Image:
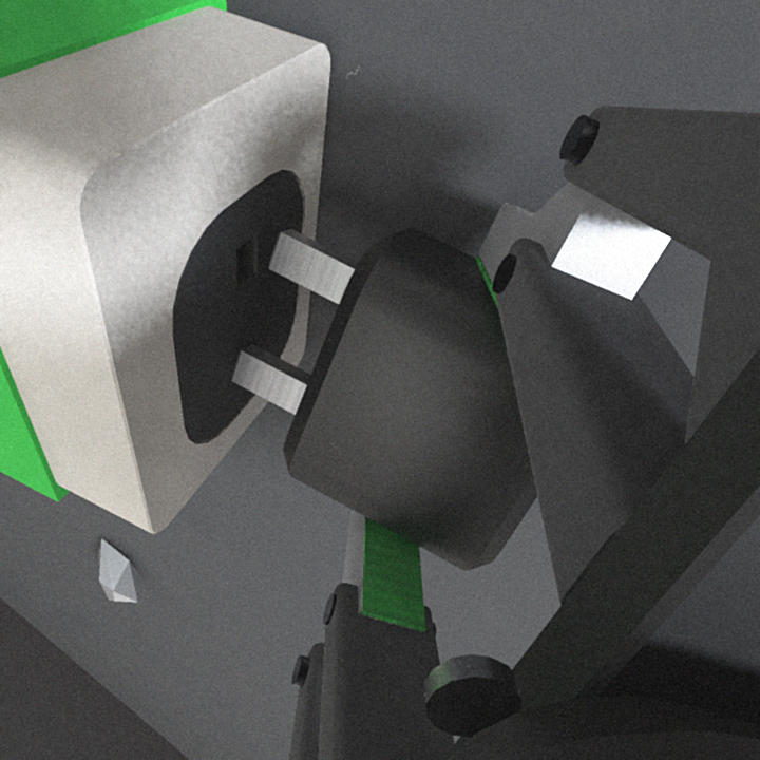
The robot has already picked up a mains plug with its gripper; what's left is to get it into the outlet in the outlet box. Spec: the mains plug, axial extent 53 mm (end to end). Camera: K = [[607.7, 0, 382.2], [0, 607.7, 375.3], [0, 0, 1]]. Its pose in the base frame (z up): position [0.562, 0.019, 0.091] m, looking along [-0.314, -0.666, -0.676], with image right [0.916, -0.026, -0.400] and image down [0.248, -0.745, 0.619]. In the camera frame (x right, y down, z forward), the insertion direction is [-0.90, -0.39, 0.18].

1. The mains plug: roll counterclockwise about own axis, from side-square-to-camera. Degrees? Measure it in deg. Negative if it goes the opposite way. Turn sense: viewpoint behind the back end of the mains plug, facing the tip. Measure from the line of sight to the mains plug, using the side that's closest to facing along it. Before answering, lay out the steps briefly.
Across its tip, its midline runs from (234, 375) to (283, 229)
Square to the camera, that would run from (219, 381) to (296, 232)
So it's rolled about 25° counterclockwise
Answer: 25
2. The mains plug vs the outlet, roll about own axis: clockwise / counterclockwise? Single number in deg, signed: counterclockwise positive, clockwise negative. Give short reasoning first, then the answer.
Across its tip, its midline runs from (234, 375) to (283, 229)
Matched to the outlet, that would run from (250, 361) to (267, 239)
So it's rolled about 21° clockwise
Answer: -21
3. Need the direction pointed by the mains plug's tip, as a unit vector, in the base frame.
[-0.95, 0.30, 0.00]
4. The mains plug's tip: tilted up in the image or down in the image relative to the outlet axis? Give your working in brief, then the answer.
Tip at (257, 306)
30 mm back along its center line: (416, 388)
If it were straight, that would be at (420, 376)
The difference has a component of 13.0 px down in the image
At about 6.19 px/mm, that's 13.0 / 6.19 = 2.1 mm
Its back end leans asin(2.1 / 30) = 4° that way, so its tip points up in the image
Answer: up
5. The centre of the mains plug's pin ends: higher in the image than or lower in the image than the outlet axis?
higher
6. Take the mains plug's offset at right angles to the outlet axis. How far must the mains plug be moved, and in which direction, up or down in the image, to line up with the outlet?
1.9 mm down
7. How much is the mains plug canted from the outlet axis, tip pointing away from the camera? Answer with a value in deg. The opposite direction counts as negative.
-5
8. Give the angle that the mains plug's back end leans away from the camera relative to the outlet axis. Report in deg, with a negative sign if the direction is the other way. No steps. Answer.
5
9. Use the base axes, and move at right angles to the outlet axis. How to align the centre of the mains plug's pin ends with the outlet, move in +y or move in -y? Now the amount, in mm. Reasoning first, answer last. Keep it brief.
Move down in the image ≈ 1.9 mm, along [-0.14, -0.68, 0.72]
Move away from the camera ≈ 1.0 mm, along [-0.14, -0.70, -0.70]
y: 1.9 × -0.68 + 1.0 × -0.7 = -2.0 mm
Answer: -y, 2.0 mm
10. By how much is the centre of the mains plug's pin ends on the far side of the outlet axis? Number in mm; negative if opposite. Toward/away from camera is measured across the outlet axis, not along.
-1.0
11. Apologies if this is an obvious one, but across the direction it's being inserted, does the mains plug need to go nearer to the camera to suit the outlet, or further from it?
further
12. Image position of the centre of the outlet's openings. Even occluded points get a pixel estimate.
(247, 314)
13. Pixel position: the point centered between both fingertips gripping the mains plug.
(442, 388)
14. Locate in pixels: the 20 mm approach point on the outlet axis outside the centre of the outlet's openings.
(352, 360)
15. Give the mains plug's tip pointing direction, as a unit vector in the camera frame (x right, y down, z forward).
[-0.88, -0.46, 0.10]
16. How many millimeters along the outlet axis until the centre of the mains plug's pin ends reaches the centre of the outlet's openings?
1.5 mm
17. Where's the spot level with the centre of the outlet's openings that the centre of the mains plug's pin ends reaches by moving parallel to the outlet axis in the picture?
(249, 303)
